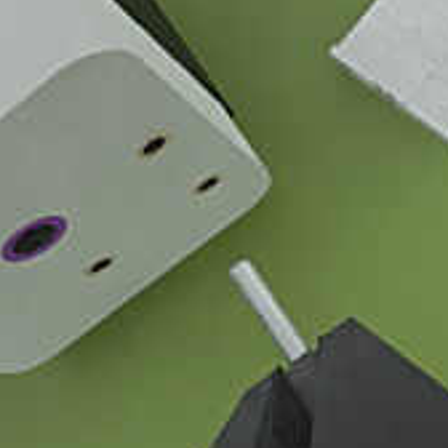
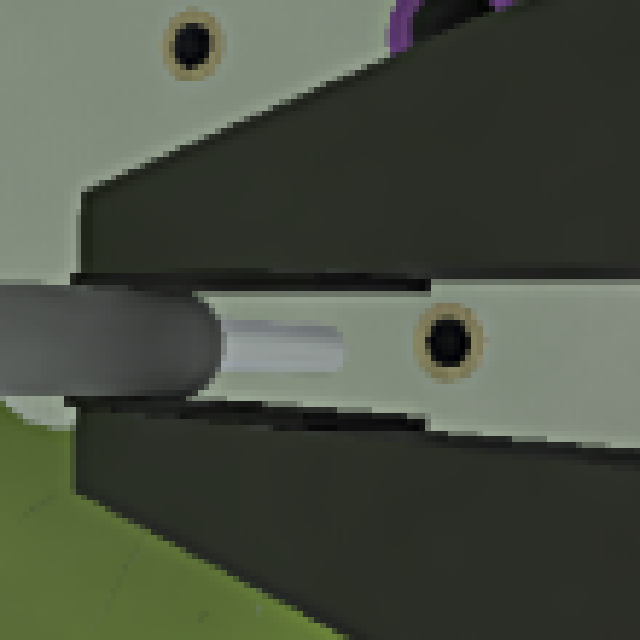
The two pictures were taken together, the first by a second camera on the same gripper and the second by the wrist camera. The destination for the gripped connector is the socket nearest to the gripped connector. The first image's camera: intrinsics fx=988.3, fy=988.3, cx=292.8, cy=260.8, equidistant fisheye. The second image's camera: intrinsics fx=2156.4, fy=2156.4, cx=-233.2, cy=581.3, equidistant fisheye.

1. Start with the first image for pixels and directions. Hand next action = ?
Swing the gripped connector's back end 6 degrees nearer to the camera, pivoting on its leading end. Move the gripped connector 0.8 mm to the left and 2.4 mm further from the camera. Then guide it straight in.
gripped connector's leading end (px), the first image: (237, 265)
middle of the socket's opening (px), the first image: (153, 145)
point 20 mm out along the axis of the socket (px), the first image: (214, 240)
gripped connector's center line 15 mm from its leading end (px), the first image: (291, 344)
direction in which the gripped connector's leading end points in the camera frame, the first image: [-0.56, -0.81, 0.19]
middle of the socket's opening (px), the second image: (448, 342)
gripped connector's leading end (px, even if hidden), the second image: (327, 351)
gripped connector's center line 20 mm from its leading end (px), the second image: (164, 344)
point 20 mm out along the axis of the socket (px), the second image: (341, 335)
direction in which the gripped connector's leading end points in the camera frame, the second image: [0.75, -0.06, 0.66]
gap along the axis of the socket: 26.4 mm
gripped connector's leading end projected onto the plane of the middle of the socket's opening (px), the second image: (471, 357)
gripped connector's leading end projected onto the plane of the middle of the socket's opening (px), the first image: (154, 137)
